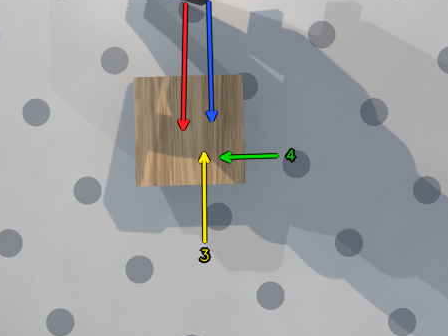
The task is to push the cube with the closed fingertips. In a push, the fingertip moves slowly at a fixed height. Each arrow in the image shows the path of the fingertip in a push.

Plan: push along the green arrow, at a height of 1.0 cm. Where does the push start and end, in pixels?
From (276, 155) to (221, 157)

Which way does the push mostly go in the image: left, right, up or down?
left

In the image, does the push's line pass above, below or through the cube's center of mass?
Below it

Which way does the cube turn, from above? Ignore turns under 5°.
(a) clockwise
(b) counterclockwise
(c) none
a
